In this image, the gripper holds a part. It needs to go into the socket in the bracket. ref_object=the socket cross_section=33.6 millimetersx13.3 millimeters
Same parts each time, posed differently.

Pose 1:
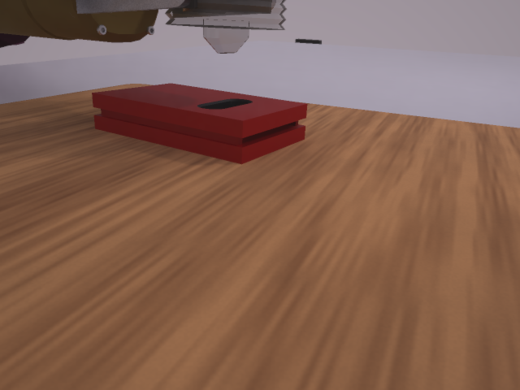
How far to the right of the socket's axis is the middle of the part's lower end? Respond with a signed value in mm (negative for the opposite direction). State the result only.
0
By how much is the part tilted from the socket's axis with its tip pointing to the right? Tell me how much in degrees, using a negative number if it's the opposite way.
0
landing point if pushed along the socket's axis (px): (225, 103)
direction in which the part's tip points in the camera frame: [-0.05, 0.93, 0.36]

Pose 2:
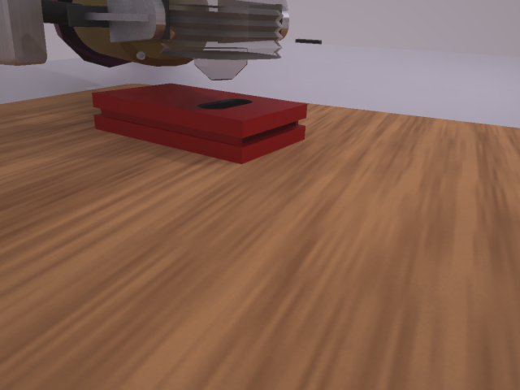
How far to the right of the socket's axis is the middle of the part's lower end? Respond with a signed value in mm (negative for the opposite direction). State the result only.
-2
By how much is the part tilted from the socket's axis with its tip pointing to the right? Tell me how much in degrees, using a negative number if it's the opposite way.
0
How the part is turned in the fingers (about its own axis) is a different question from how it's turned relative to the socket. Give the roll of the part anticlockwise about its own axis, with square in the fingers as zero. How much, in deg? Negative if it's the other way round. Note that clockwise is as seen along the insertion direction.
+10
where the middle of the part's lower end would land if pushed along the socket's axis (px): (221, 103)
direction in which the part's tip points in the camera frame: [-0.05, 0.93, 0.36]

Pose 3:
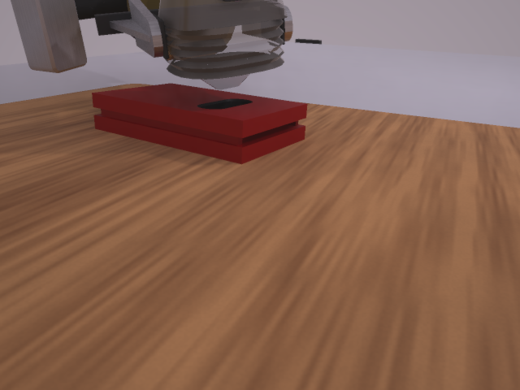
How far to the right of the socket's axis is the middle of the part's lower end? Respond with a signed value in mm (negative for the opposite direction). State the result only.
+1
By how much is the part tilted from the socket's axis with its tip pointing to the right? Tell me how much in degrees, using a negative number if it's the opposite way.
+6
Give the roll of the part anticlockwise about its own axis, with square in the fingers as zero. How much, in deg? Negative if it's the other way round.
+9
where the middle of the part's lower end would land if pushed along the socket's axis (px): (227, 101)
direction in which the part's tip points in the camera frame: [0.04, 0.87, 0.49]

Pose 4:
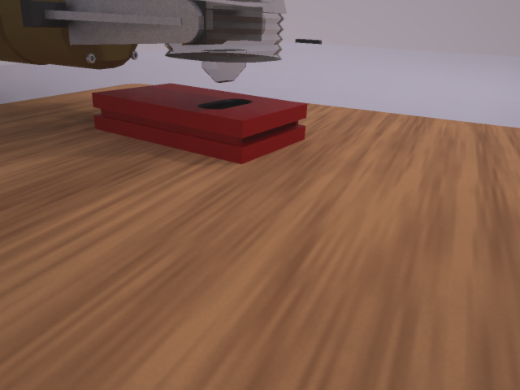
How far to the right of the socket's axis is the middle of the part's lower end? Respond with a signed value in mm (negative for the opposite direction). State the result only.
-1
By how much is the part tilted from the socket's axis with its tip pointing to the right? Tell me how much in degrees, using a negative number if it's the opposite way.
0
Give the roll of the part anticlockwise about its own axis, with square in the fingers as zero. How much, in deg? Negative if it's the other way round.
-9
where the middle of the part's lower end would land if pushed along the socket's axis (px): (224, 103)
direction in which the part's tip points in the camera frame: [-0.05, 0.93, 0.36]

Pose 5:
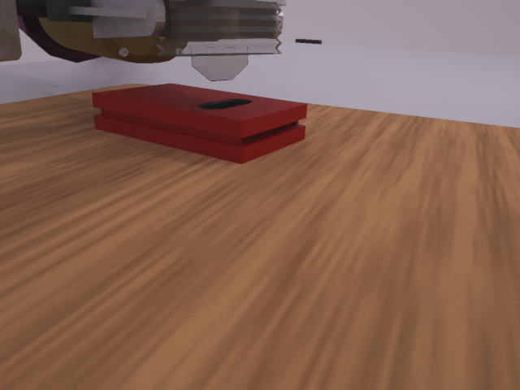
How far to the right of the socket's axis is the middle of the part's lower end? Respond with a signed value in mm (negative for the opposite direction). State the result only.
-2
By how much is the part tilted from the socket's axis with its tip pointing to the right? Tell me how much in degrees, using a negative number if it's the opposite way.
+3
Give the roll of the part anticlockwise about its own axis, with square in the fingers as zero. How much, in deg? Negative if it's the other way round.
0
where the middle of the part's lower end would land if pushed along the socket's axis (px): (221, 106)
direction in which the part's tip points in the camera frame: [0.01, 0.95, 0.32]

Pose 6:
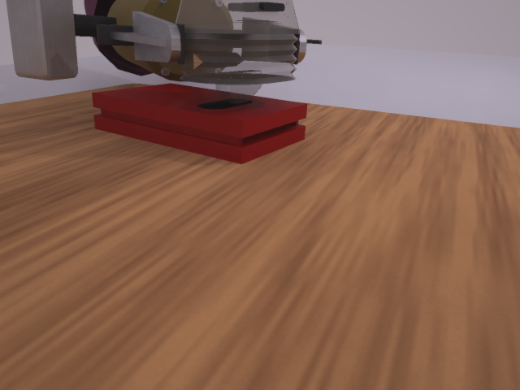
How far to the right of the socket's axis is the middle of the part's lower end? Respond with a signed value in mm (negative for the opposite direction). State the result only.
+7
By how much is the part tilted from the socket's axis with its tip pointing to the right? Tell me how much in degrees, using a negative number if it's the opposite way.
+2
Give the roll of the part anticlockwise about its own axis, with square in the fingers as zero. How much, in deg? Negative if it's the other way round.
+24
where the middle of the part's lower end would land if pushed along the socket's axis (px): (239, 103)
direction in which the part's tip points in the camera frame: [-0.01, 0.94, 0.34]
